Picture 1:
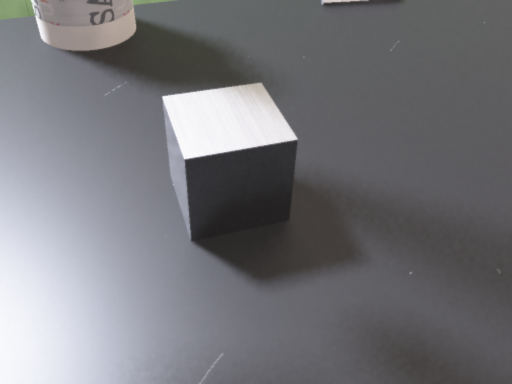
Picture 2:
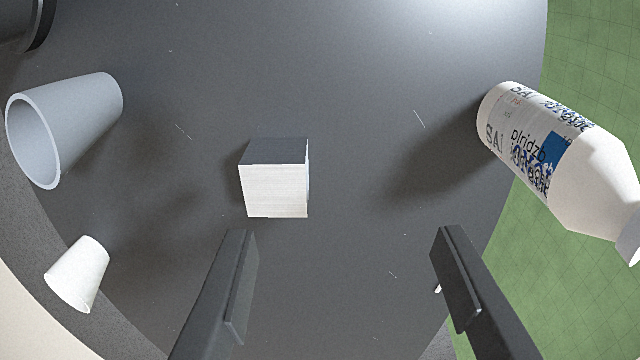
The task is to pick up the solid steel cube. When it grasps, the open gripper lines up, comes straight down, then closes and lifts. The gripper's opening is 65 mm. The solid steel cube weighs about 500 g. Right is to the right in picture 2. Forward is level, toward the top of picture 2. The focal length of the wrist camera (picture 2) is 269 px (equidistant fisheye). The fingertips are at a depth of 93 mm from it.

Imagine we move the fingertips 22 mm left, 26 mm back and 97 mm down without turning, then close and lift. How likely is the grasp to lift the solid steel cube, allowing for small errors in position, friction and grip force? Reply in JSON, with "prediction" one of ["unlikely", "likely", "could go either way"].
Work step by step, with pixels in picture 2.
Open fingertips: [257, 169] and [348, 168]
Their height above the table: 12 mm
Way in: a finger hits the solid steel cube at [244, 182].
Answer: {"prediction": "unlikely"}
